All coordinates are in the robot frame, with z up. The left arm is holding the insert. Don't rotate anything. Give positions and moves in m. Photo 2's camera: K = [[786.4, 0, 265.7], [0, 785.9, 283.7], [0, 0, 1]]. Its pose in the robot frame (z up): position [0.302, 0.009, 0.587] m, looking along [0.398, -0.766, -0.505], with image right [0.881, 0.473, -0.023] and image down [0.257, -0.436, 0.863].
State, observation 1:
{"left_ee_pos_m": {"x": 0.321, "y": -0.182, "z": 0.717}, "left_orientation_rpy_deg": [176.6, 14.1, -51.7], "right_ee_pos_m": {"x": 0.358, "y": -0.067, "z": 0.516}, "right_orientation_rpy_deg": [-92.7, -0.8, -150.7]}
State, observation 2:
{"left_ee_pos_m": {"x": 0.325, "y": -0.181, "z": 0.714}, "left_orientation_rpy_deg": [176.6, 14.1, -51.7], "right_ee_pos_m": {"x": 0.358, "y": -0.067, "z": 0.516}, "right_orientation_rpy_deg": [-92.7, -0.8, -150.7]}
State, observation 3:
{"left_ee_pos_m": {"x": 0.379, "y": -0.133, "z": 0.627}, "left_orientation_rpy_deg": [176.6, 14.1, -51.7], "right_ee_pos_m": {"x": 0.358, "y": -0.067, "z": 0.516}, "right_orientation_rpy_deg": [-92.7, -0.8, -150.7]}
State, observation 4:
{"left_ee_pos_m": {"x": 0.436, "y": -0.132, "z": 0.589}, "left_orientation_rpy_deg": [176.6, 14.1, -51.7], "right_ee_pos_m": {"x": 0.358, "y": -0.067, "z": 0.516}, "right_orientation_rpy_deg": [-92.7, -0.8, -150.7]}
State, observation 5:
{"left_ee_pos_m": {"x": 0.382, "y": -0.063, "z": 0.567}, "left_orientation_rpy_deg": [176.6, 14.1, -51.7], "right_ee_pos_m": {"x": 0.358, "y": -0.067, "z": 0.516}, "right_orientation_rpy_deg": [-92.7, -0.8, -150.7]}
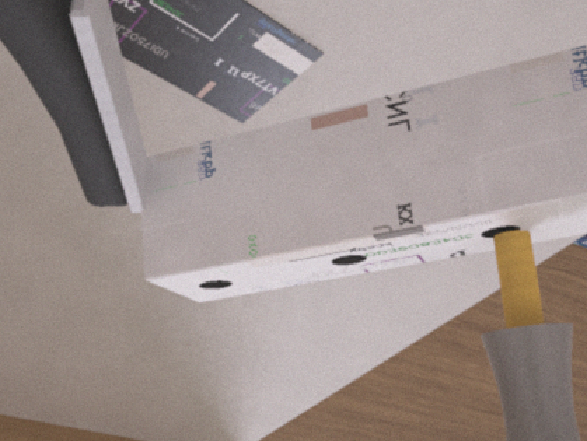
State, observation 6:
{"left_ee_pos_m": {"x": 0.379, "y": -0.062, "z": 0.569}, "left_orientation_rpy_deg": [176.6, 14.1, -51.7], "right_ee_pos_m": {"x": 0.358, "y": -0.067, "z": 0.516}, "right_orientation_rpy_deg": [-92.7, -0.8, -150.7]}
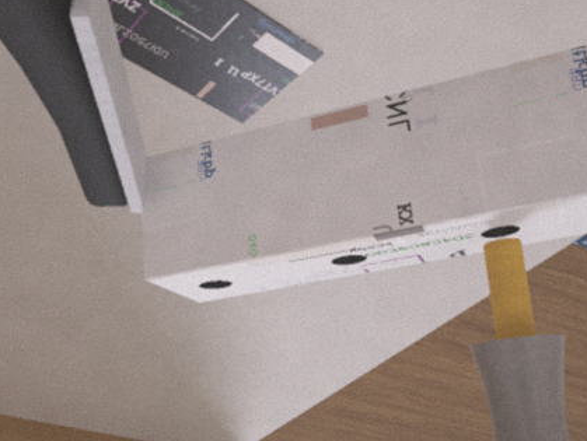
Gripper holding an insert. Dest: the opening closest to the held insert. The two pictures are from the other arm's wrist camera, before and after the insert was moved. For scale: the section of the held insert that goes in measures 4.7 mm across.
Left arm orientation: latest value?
[176.6, 14.1, -51.7]
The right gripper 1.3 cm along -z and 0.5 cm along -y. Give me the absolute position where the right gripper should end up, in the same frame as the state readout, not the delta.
{"x": 0.358, "y": -0.072, "z": 0.503}
